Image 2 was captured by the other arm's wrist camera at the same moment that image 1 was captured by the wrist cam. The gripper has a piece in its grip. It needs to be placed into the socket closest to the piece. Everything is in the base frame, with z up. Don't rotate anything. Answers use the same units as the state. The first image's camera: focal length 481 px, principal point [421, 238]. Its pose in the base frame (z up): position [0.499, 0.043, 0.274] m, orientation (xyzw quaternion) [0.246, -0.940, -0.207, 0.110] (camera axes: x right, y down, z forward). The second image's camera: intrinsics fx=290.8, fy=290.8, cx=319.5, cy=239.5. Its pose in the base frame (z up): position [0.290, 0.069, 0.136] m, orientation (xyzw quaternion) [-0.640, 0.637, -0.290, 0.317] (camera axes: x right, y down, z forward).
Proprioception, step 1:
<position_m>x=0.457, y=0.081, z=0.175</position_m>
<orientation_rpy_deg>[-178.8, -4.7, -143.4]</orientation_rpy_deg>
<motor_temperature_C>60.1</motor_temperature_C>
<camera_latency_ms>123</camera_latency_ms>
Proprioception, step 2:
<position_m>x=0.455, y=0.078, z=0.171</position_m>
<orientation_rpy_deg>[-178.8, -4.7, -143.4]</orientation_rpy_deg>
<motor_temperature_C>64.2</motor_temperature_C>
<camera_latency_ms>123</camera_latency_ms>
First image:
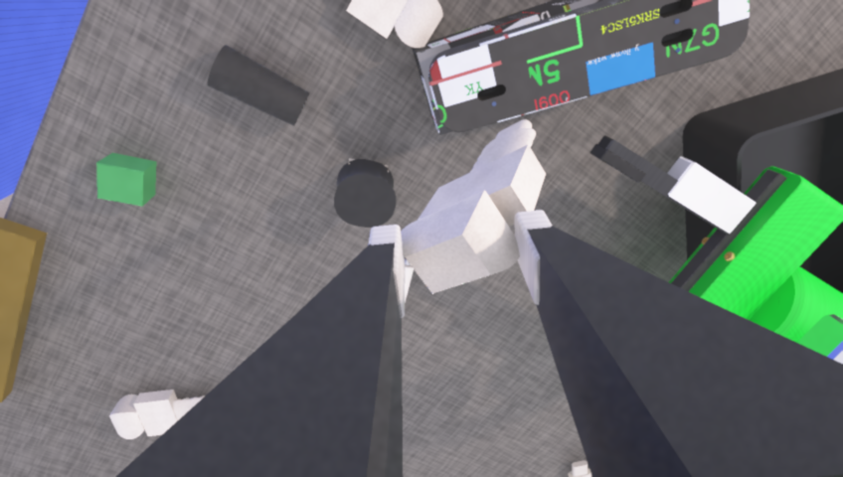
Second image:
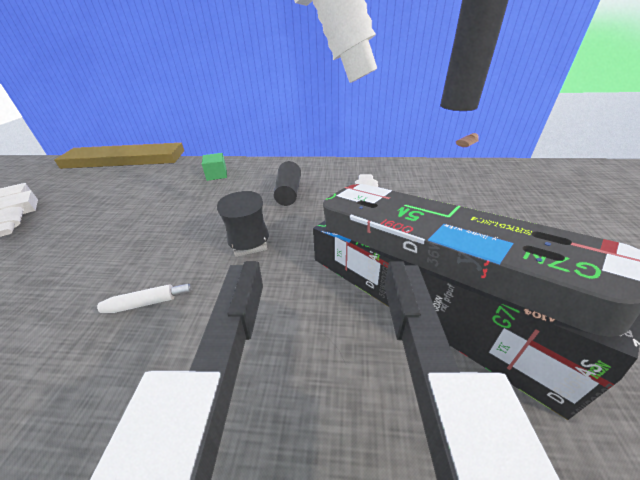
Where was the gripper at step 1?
x=0.457, y=0.081, z=0.175
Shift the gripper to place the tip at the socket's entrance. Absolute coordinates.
x=0.450, y=0.073, z=0.108
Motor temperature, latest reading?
64.2 C
